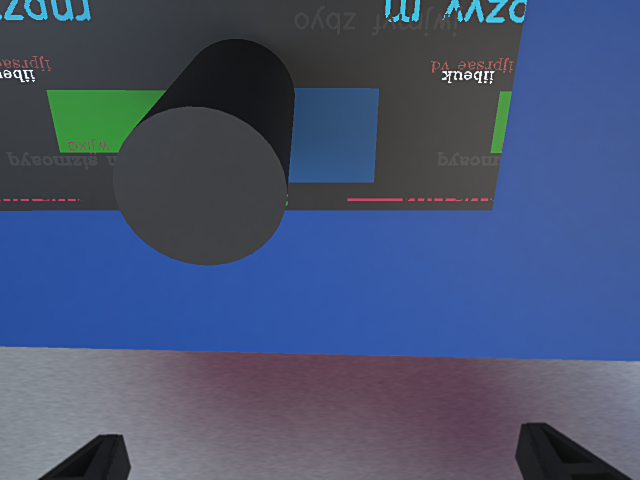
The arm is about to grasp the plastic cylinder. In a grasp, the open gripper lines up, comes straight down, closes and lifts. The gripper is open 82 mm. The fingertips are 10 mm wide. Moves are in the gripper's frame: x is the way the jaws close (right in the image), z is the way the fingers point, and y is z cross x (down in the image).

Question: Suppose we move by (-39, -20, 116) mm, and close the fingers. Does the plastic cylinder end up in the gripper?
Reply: Yes.

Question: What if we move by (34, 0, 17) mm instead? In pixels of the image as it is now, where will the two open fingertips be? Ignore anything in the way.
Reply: (290, 388) and (636, 378)

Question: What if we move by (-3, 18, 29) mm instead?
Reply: (159, 411) and (464, 402)

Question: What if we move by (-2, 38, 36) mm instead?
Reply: (176, 443) and (452, 435)

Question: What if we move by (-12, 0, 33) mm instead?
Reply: (115, 351) and (431, 343)
